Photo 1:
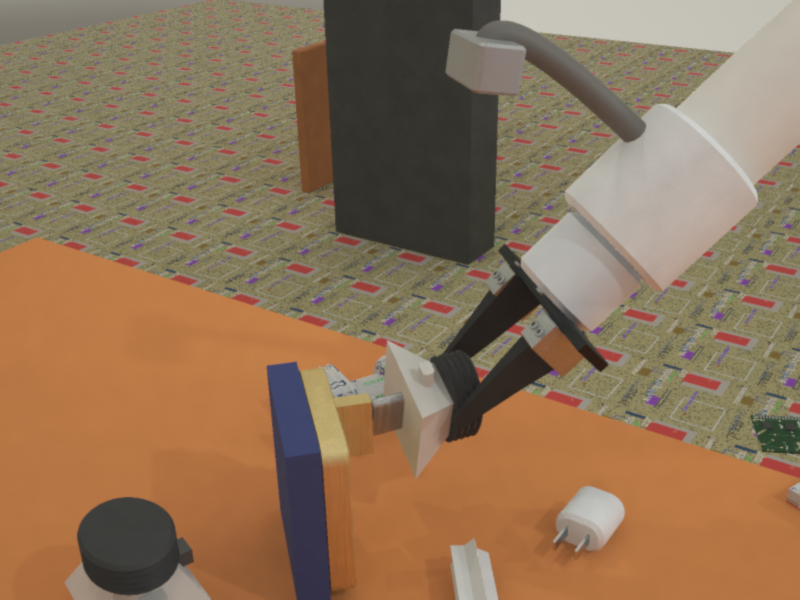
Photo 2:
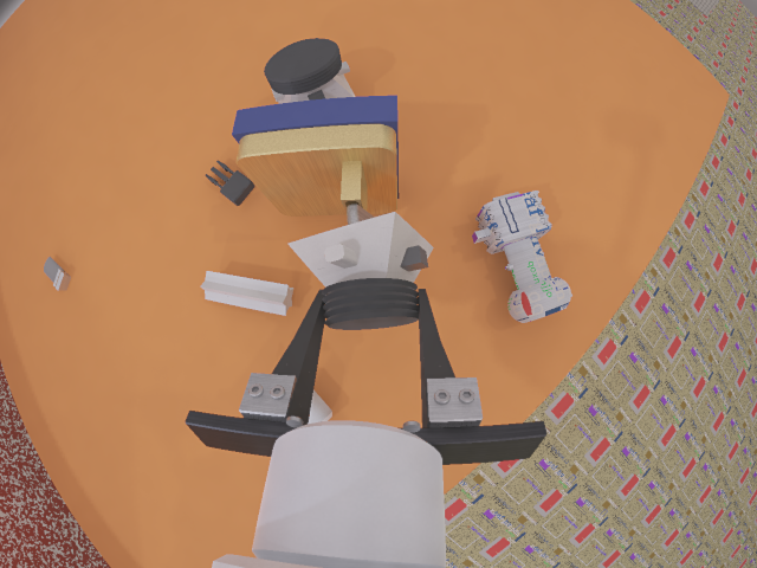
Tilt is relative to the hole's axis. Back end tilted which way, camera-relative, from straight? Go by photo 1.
Away from the camera.

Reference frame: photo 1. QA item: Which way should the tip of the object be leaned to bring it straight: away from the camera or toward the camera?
The tip should be leaned 3.7° away from the camera.

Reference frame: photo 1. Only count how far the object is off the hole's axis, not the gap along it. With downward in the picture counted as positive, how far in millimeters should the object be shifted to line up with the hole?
+2.6 mm

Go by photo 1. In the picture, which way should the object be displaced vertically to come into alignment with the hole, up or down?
Down

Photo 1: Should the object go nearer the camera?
Yes

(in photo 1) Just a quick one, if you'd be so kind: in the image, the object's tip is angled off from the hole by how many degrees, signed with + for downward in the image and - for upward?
+6.5°
